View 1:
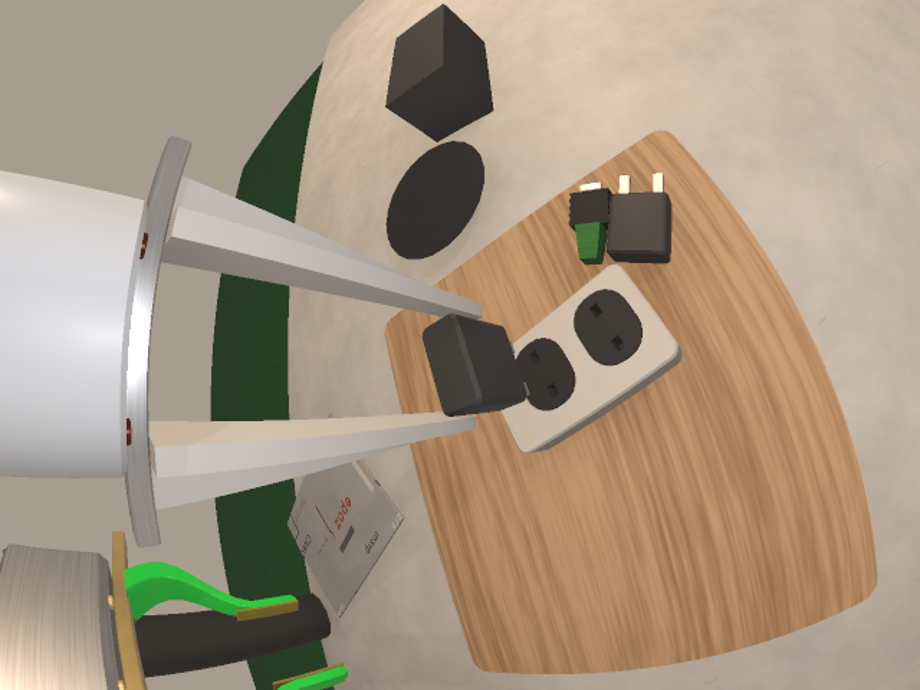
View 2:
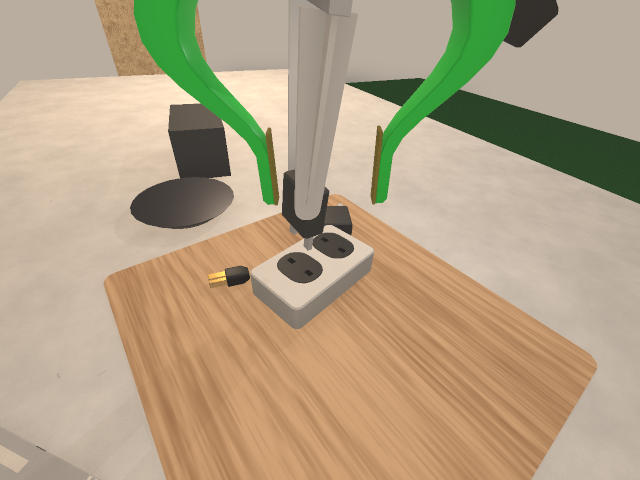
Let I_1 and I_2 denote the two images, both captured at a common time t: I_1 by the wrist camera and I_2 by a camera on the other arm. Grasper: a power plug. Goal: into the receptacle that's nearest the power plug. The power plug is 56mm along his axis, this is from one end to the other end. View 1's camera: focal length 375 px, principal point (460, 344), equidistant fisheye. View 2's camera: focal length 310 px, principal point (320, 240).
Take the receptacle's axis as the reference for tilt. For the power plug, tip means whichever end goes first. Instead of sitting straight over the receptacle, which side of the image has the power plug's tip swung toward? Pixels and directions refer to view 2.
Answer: Left
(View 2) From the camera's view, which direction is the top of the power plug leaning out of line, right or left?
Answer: Right
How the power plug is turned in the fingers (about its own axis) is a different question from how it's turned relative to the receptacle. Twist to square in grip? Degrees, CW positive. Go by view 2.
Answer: +25°
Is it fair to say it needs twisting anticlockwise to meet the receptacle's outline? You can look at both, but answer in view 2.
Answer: Yes
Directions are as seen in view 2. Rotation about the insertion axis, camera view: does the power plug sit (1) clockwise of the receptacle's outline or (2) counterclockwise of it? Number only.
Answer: 1
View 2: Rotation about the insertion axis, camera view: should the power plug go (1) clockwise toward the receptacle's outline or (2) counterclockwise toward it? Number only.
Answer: 2
